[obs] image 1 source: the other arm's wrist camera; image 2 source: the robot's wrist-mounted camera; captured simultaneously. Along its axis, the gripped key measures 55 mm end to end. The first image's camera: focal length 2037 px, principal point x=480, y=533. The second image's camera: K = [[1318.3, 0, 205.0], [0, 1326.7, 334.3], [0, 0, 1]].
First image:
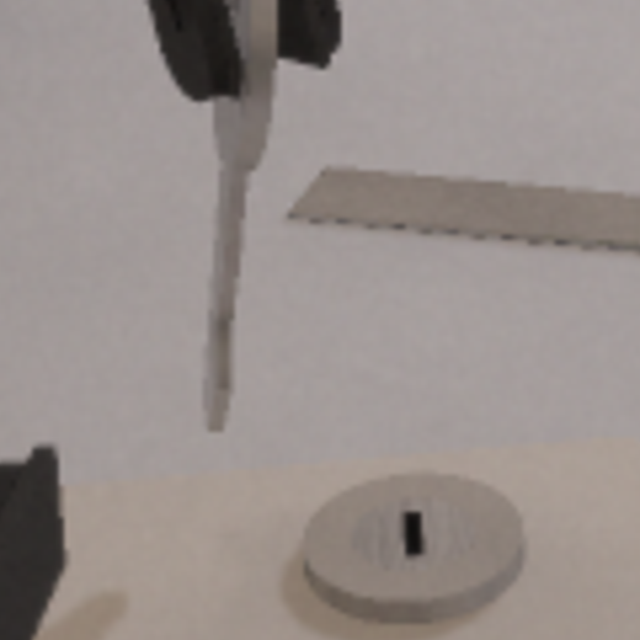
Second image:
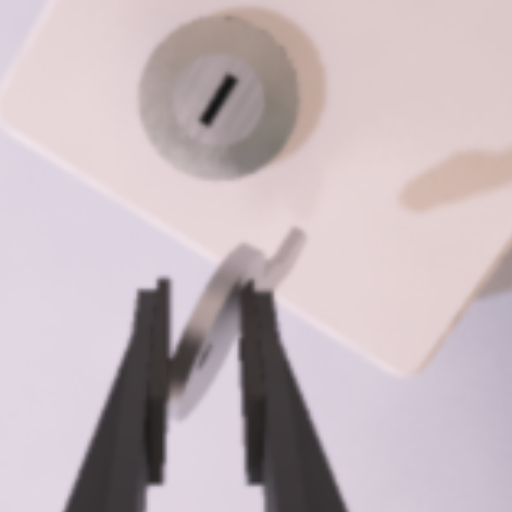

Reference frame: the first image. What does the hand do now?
Swing the gripped key's rear end 11.6 degrees left and 12.7 degrees toward the camera, pivoting on its leading end. Twist it 10.2 degrees clockwise, as seen from its rear end. Shift the gripped key 21.9 mm right and 11.7 mm toward the camera. Then push it straight in.

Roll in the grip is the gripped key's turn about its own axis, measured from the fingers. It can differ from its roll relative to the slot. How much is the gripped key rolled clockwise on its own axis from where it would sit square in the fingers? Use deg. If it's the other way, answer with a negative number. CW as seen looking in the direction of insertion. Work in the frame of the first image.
20.5
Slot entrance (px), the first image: x=412, y=534
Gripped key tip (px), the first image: x=214, y=429
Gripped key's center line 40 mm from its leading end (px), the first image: x=241, y=92
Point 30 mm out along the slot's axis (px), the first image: x=393, y=311
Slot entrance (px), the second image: x=218, y=100
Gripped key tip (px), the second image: x=299, y=241
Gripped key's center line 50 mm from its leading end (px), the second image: x=196, y=349
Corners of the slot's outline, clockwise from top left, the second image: x=227, y=72, x=239, y=79, x=209, y=128, x=197, y=120
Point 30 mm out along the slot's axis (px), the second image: x=210, y=119
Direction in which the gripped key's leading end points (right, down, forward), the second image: [0.32, -0.33, 0.89]
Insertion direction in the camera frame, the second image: [0.04, -0.26, 0.96]
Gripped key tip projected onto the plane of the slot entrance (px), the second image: x=298, y=228
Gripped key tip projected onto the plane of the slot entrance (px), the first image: x=224, y=500

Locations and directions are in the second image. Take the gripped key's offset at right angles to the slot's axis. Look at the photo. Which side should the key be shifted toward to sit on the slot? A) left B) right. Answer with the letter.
A

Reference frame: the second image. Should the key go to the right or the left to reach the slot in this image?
The left
